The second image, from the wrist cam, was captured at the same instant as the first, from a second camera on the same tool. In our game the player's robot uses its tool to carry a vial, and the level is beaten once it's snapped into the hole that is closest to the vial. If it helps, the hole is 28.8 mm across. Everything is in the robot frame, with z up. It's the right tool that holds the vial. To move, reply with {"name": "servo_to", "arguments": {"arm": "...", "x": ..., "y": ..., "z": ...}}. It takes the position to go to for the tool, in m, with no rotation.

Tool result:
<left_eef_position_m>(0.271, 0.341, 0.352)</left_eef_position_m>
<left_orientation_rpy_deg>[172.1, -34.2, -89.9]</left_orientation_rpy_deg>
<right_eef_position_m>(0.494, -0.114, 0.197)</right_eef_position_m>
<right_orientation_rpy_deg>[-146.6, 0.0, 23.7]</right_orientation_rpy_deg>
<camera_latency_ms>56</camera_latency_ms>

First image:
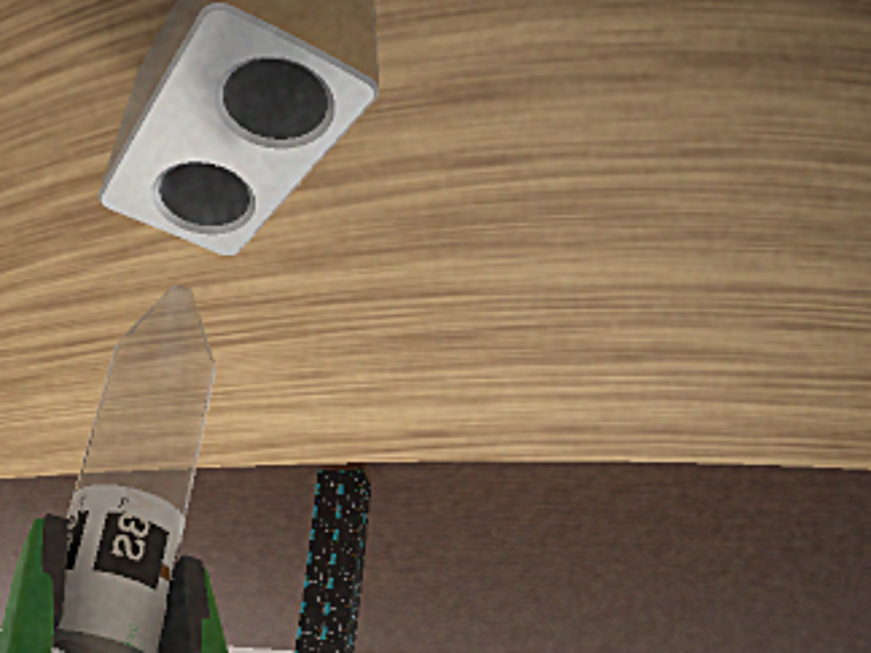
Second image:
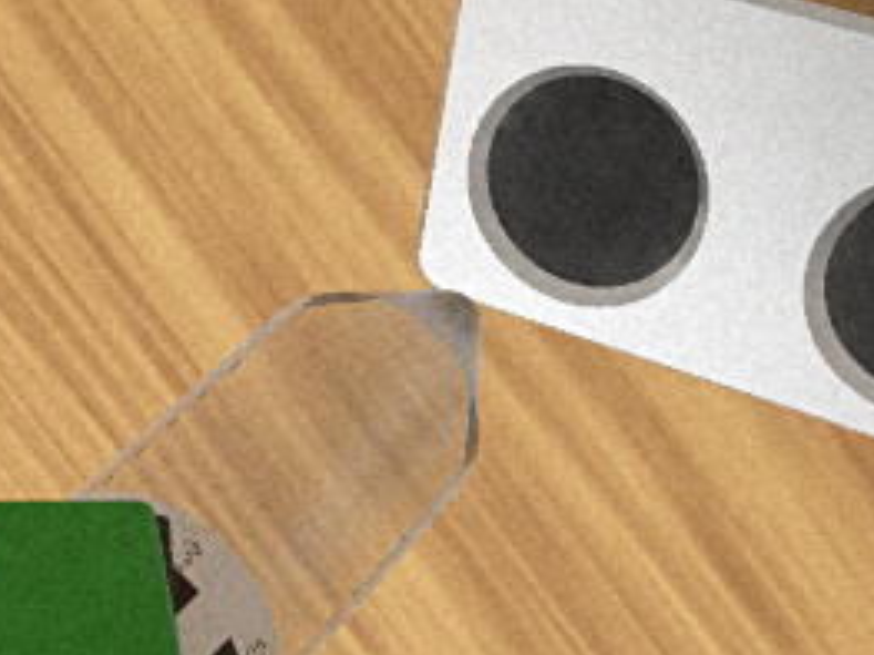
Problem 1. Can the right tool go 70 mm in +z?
{"name": "servo_to", "arguments": {"arm": "right", "x": 0.494, "y": -0.114, "z": 0.267}}
